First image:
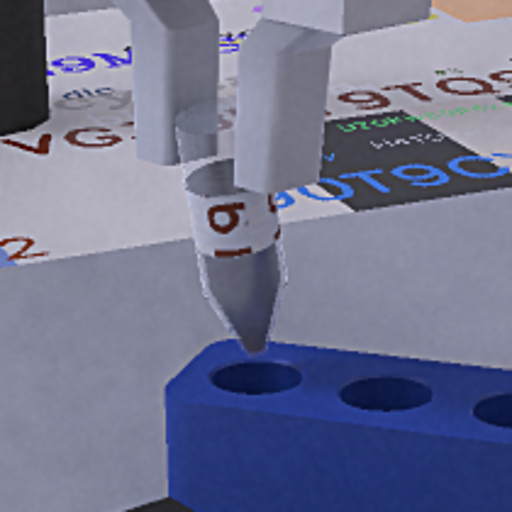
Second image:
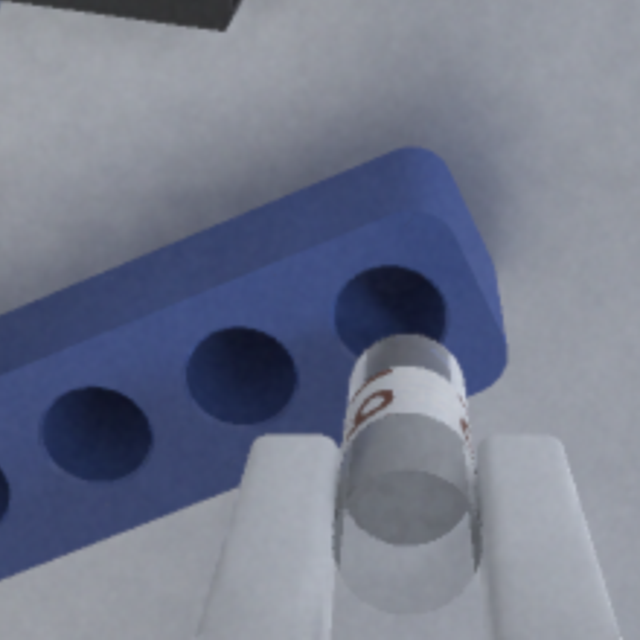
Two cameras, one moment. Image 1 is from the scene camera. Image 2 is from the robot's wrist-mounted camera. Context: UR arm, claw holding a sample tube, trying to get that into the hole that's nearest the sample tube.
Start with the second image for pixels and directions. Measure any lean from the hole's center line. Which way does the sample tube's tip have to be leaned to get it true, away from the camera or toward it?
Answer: Toward
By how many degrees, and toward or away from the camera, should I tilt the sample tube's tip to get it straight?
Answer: 10 degrees, toward the camera.
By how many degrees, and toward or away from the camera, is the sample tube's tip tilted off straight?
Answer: 10 degrees, away from the camera.
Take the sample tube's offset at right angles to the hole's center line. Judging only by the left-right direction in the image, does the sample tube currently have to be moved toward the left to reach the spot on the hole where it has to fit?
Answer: Yes
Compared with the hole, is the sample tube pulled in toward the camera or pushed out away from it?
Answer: Pushed out
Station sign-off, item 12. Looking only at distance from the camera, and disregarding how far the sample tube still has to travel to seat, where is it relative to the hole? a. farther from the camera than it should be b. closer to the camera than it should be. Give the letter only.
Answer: a
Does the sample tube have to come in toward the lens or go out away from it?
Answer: in
